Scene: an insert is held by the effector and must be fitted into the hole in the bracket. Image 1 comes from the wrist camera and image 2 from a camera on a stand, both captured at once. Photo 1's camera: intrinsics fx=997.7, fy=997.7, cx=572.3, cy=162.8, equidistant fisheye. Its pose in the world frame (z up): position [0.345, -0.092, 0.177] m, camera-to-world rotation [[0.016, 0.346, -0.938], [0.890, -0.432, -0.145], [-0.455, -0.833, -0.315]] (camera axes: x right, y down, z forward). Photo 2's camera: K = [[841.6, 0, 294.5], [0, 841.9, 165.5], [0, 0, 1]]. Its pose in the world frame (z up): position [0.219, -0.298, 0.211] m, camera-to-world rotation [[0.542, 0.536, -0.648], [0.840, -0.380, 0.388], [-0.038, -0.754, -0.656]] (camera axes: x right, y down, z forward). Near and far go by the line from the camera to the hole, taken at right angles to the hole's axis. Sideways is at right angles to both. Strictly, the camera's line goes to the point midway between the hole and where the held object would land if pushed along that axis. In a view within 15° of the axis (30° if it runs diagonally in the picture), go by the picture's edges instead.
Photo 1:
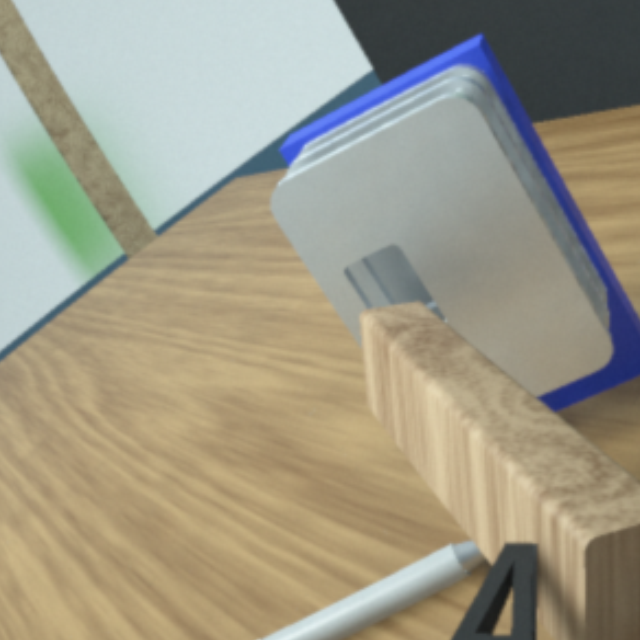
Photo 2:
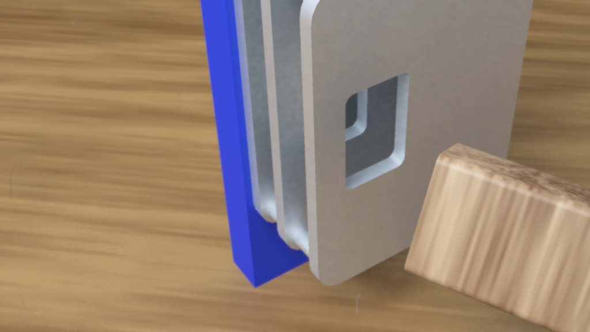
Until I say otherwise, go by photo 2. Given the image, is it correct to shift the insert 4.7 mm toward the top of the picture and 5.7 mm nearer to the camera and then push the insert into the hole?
Not yet. Swing the insert's rear end 20° toward the bottom of the picture and 20° nearer to the camera, pivoting on its tip. Twist it 28° anticlockwise, as seen from its rear end. Then make that move, and guide it straight in.
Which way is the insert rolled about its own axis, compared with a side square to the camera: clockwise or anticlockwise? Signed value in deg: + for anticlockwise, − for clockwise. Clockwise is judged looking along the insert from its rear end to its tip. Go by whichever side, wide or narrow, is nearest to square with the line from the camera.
18
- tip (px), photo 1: [396, 356]
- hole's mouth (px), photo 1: [395, 296]
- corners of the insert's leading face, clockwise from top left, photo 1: [359, 310], [425, 300], [432, 400], [368, 412]
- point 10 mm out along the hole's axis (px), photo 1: [390, 313]
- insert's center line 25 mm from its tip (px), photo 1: [425, 388]
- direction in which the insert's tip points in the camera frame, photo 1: [-0.45, -0.15, 0.88]
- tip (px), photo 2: [431, 206]
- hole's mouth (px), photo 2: [376, 132]
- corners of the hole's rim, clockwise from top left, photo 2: [345, 97], [409, 70], [404, 163], [345, 192]
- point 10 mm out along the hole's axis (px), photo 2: [401, 154]
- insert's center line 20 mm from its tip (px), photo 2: [512, 236]
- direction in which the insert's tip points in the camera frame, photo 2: [-0.87, -0.33, 0.36]
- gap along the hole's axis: 22.5 mm
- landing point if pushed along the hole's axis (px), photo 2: [374, 156]
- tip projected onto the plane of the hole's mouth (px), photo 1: [407, 317]
